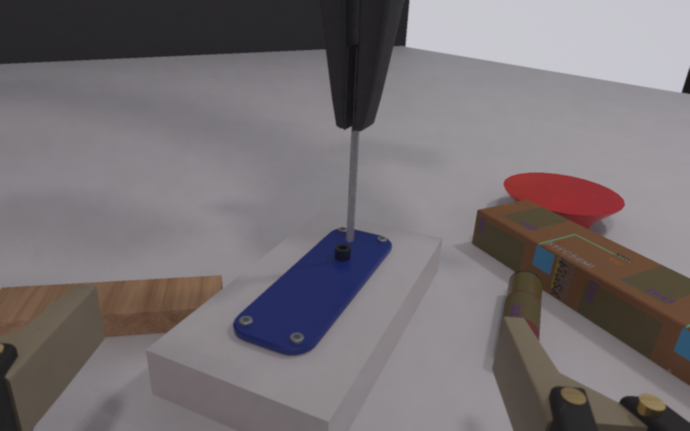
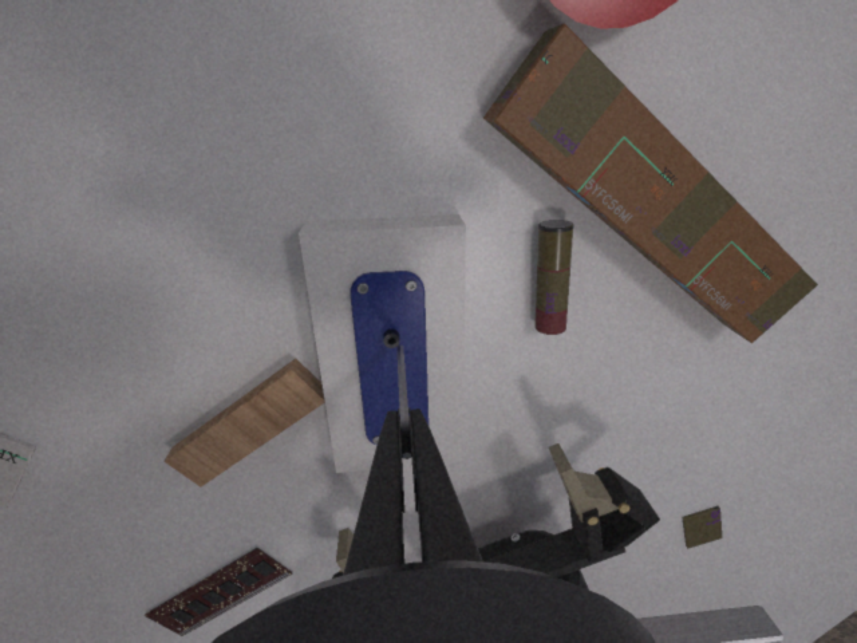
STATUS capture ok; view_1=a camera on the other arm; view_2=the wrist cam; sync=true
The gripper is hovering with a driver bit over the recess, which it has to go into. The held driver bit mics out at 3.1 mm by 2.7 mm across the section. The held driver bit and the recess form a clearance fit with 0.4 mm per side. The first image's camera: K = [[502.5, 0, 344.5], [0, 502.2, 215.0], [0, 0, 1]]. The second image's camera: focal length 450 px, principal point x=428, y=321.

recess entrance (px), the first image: x=342, y=247
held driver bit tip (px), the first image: x=349, y=240
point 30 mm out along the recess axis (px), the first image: x=345, y=179
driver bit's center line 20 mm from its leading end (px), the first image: x=352, y=195
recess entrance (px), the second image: x=391, y=341
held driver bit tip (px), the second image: x=400, y=347
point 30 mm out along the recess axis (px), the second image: x=393, y=382
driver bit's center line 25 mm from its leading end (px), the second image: x=402, y=382
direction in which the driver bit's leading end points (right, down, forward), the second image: [-0.09, -0.45, 0.89]
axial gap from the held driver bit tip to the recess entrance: 0.0044 m
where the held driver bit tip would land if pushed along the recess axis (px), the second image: x=399, y=342
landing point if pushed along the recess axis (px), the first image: x=349, y=250
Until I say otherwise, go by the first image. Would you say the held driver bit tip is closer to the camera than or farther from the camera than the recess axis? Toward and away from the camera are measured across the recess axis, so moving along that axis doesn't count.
closer
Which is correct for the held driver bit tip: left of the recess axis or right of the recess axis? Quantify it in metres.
0.0027 m right
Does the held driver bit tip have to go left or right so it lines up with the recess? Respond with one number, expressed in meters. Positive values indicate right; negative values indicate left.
-0.0027
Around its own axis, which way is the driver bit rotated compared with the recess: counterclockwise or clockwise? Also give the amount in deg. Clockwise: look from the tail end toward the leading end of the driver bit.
Hard to tell from this view: somewhere between 24° clockwise and 22° counterclockwise. I'd look again from closer, or from another side.
